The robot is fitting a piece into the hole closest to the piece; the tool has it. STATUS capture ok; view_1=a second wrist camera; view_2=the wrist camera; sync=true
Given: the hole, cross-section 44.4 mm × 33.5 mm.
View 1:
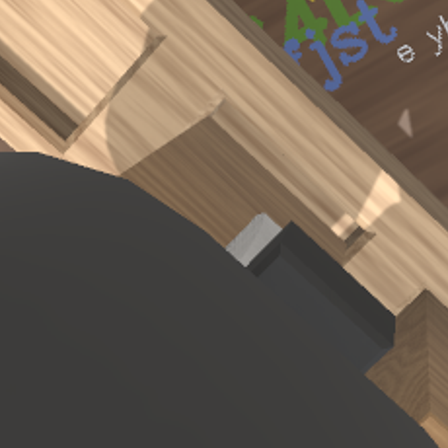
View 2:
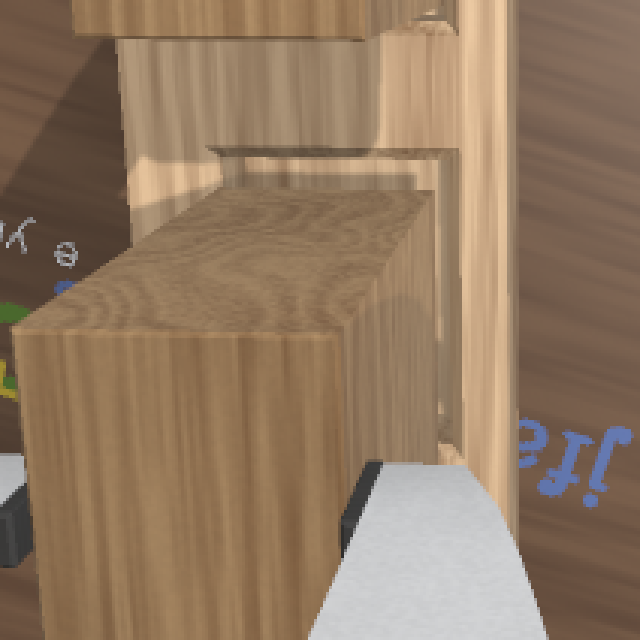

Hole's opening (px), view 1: [246, 217]
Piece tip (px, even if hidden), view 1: [233, 227]
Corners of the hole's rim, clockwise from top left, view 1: [222, 99], [365, 233], [268, 328], [127, 202]
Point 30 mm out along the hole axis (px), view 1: [217, 258]
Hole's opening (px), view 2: [336, 307]
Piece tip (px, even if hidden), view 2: [332, 329]
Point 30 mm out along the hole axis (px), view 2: [291, 371]
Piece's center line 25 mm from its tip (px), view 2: [293, 386]
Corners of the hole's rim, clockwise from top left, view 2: [217, 159], [446, 162], [450, 448], [235, 443]
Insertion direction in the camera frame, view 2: [0.05, -0.27, 0.96]
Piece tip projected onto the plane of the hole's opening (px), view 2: [342, 313]
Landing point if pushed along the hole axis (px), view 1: [240, 217]
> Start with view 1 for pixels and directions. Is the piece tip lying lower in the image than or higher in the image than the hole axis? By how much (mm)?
0.1 mm higher
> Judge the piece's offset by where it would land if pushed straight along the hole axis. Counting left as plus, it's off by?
1.3 mm
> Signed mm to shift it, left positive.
-1.3 mm
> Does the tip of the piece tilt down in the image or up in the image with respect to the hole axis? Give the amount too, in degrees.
0 deg
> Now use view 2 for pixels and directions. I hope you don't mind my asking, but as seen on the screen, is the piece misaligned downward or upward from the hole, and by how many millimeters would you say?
Downward, 1.0 mm
